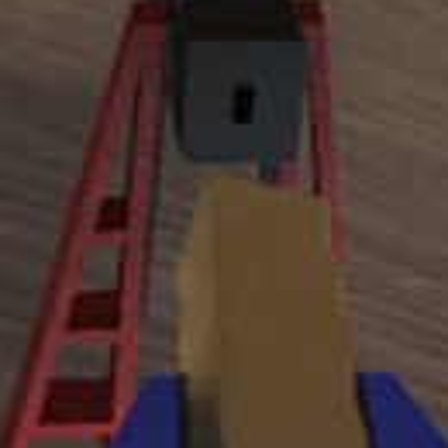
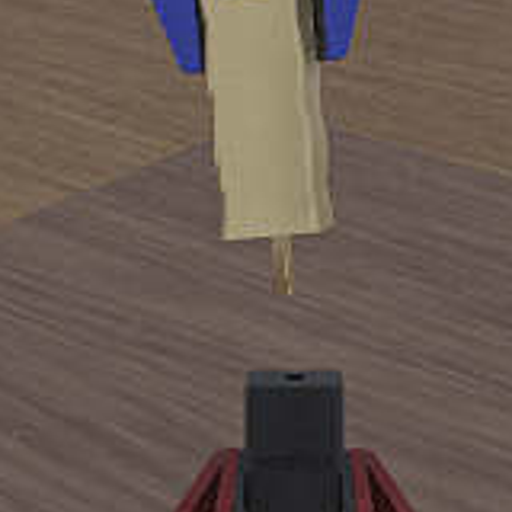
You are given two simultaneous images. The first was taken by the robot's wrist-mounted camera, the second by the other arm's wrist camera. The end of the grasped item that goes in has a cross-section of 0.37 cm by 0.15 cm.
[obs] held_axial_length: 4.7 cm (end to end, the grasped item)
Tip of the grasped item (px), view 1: (248, 191)
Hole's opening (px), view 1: (243, 103)
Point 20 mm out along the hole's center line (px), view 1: (281, 237)
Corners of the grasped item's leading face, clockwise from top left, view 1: (245, 172), (262, 176), (251, 210), (234, 206)
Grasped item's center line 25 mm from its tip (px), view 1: (267, 393)
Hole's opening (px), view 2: (294, 377)
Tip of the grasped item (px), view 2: (286, 293)
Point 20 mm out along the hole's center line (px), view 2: (294, 201)
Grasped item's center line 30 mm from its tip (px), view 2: (259, 19)
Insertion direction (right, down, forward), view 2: [0.00, 0.99, 0.13]
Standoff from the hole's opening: 1.0 cm
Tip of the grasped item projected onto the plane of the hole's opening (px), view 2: (286, 380)
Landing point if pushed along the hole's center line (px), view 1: (231, 128)
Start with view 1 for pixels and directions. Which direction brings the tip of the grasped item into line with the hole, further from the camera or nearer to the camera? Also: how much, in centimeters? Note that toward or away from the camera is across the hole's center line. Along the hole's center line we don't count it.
Nearer, 0.2 cm
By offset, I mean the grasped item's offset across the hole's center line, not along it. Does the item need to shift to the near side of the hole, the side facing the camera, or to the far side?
near
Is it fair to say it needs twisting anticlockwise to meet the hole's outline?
Yes
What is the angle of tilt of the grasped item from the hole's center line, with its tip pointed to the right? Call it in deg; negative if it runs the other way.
6
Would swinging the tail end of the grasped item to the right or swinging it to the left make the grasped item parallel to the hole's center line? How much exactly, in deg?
Right, 6°
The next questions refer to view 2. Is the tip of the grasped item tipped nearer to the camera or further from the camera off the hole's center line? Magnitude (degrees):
Further, 1°
